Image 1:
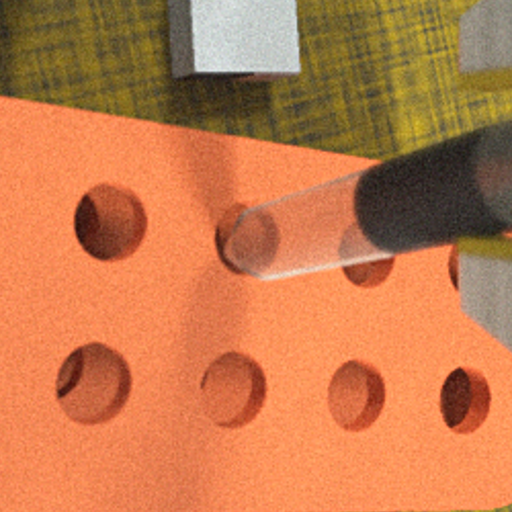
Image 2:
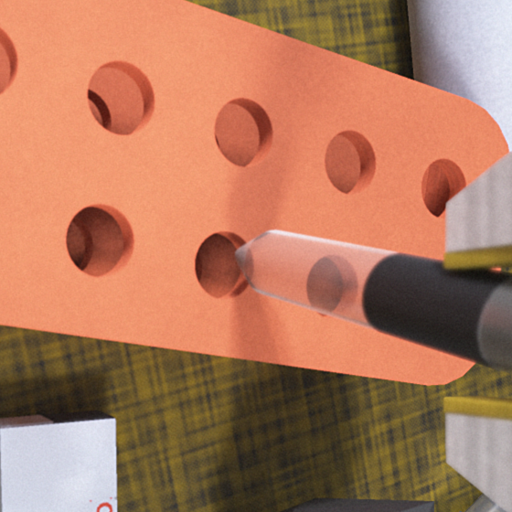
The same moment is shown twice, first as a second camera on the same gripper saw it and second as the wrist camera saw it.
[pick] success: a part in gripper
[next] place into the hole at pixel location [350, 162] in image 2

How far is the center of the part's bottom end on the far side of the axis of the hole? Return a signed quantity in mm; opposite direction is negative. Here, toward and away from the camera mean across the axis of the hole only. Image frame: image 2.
-24
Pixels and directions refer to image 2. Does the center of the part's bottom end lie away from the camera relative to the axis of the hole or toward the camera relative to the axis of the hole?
Toward
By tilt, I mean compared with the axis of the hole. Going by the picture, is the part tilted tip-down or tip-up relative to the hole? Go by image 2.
tip-up
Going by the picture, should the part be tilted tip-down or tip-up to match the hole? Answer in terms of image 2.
tip-down
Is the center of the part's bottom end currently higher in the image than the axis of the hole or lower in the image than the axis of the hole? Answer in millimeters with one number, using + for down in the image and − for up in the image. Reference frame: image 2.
12
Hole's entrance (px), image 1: (94, 383)
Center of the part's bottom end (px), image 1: (232, 251)
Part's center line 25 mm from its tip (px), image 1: (333, 223)
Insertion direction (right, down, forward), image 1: [-0.40, 0.05, 0.91]
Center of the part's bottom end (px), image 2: (241, 255)
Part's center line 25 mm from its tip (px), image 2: (339, 279)
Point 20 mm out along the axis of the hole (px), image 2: (436, 144)
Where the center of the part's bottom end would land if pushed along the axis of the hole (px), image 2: (240, 255)
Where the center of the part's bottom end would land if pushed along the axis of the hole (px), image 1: (230, 251)
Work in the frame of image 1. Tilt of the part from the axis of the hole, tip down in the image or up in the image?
Down
